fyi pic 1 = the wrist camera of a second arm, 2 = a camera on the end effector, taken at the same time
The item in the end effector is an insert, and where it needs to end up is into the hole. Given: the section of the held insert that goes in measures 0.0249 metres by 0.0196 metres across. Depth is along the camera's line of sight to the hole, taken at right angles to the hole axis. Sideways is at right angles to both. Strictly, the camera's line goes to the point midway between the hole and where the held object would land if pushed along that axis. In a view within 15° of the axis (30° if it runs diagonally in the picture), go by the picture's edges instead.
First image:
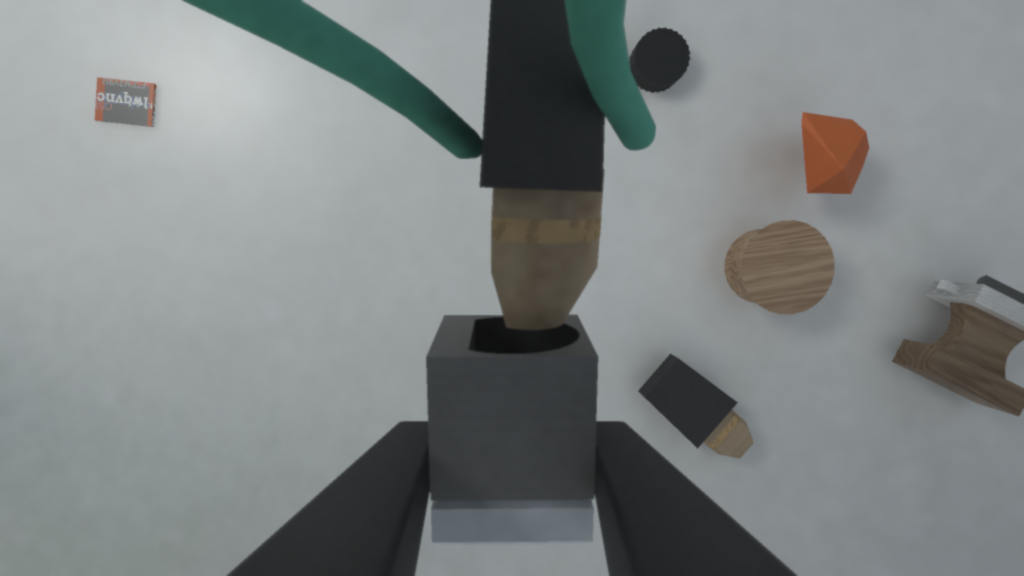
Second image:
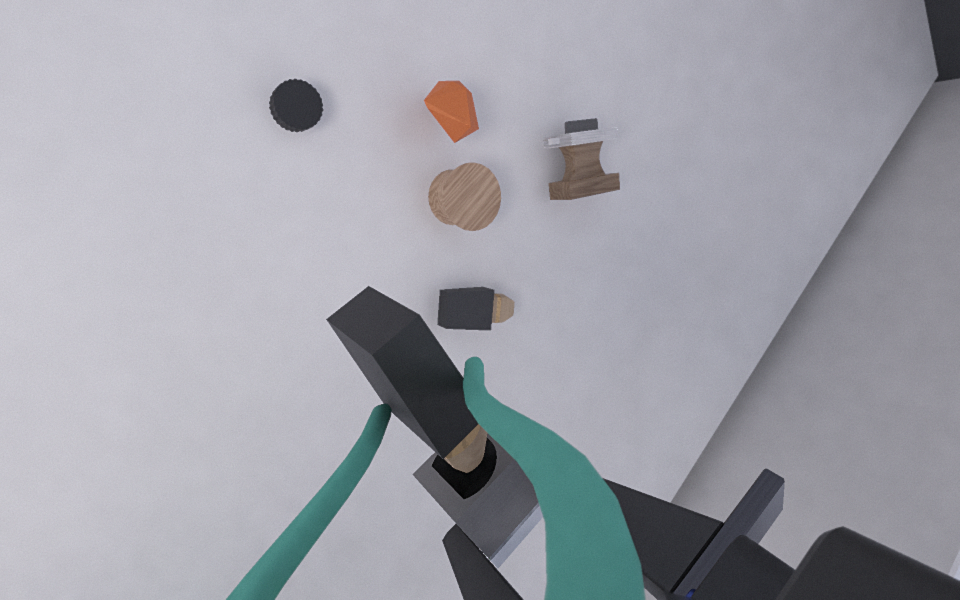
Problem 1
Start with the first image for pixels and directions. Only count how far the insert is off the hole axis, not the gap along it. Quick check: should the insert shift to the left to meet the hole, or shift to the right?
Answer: It should shift to the left.
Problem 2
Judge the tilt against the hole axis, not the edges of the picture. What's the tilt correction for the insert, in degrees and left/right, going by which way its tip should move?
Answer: 2° right
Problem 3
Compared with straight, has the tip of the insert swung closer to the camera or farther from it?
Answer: farther
